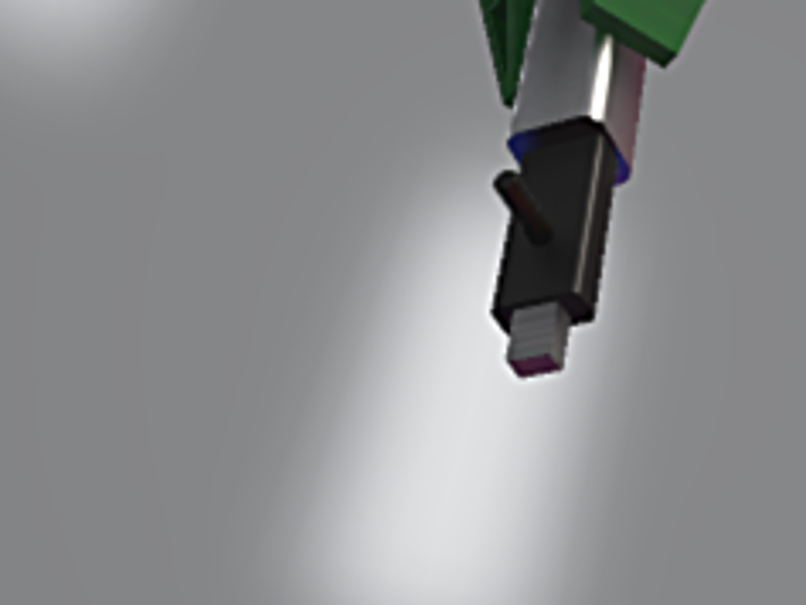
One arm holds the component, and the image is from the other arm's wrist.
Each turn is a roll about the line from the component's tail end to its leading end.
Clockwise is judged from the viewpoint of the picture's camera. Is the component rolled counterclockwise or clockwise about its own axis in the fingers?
Clockwise
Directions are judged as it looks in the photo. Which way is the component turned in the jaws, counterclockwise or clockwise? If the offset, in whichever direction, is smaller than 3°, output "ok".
Clockwise
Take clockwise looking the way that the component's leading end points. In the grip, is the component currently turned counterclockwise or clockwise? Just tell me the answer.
Counterclockwise
